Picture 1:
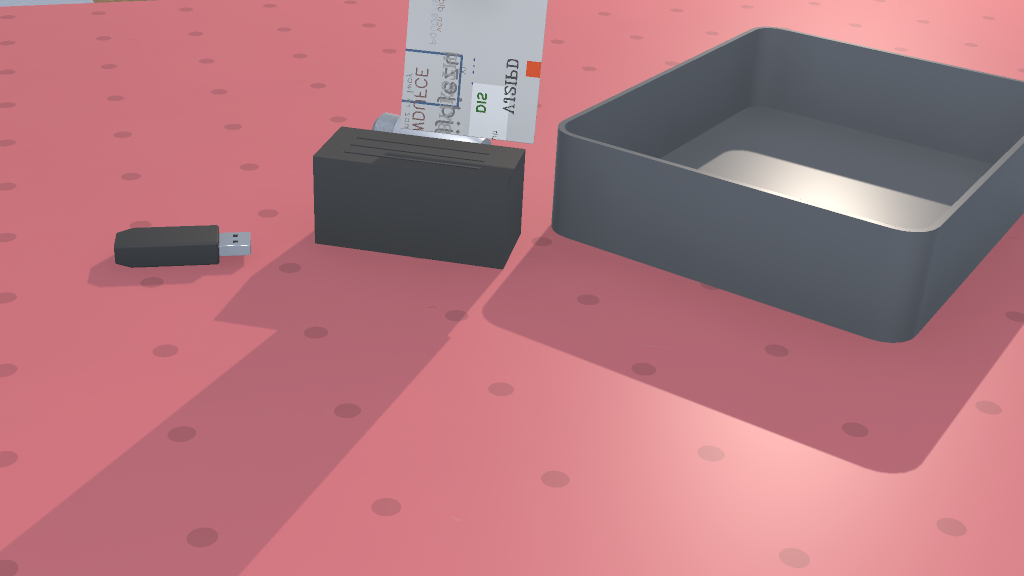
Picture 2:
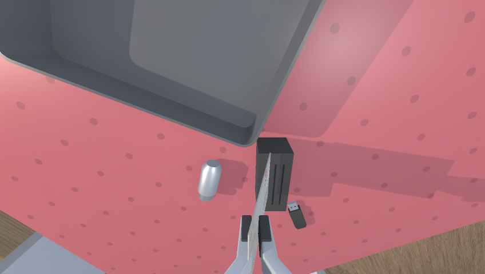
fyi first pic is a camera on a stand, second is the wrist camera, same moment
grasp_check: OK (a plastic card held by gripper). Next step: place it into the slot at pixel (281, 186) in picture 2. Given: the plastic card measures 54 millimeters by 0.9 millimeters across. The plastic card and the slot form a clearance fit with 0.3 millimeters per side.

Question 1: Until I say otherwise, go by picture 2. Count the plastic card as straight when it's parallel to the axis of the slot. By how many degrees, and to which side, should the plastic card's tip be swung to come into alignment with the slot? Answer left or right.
14 degrees, left
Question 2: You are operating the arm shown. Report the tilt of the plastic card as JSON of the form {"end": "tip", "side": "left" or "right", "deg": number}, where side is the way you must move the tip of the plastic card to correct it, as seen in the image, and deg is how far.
{"end": "tip", "side": "left", "deg": 14}
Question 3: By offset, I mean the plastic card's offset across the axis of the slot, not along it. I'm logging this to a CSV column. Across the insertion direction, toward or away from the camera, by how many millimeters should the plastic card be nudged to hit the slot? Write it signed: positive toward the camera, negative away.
-21.4
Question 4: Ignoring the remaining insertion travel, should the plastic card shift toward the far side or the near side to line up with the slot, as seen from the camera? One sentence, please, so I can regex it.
It should shift toward the far side.
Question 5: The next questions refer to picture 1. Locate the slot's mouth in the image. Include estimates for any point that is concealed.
(410, 159)
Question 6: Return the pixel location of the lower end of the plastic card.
(466, 136)
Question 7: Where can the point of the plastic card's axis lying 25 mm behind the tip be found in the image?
(471, 72)
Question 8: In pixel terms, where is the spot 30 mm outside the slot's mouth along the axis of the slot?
(411, 85)
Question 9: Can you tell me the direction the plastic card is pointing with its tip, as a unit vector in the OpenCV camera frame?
[-0.09, 0.97, 0.23]
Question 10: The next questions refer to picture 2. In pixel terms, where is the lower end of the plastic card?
(268, 176)
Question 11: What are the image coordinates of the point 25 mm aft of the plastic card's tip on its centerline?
(264, 193)
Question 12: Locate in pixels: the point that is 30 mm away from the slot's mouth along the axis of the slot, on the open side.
(287, 208)
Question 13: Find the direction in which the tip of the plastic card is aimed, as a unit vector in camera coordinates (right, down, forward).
[0.25, -0.43, 0.87]
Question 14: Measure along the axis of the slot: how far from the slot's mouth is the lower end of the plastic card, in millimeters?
6.4 mm
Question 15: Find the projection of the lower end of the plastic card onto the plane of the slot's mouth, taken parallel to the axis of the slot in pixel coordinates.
(267, 172)
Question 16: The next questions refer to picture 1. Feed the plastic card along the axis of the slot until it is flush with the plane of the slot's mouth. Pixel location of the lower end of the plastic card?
(465, 151)
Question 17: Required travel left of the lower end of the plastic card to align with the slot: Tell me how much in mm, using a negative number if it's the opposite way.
21.4
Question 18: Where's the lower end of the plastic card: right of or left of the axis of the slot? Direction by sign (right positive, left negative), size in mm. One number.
21.4
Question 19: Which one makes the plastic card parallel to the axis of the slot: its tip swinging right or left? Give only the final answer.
Right
